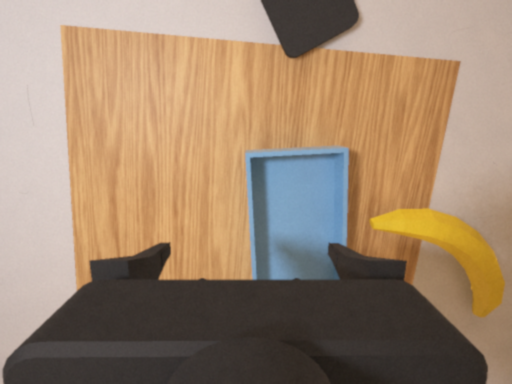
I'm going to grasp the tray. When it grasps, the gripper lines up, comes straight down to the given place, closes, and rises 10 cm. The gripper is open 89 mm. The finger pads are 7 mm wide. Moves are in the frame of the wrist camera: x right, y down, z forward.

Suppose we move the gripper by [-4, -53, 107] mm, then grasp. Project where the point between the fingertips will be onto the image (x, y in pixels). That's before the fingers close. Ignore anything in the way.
[248, 169]

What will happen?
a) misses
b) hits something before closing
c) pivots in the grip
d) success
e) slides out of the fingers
d
